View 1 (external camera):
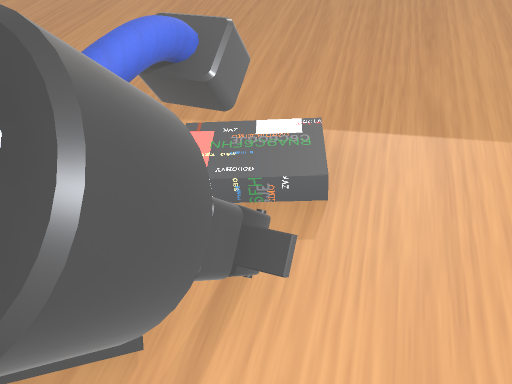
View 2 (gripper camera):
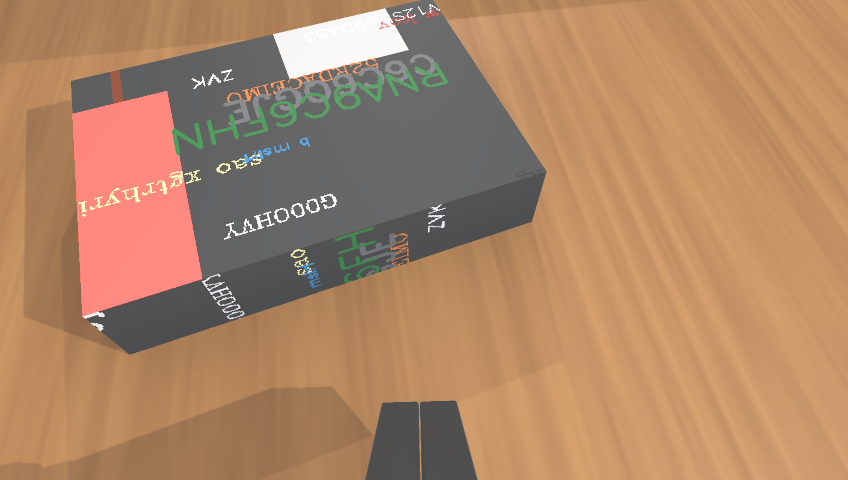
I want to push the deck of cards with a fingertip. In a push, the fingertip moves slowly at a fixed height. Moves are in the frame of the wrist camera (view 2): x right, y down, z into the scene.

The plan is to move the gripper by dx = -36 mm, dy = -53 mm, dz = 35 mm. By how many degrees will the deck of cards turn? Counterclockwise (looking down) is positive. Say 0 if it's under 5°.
-21
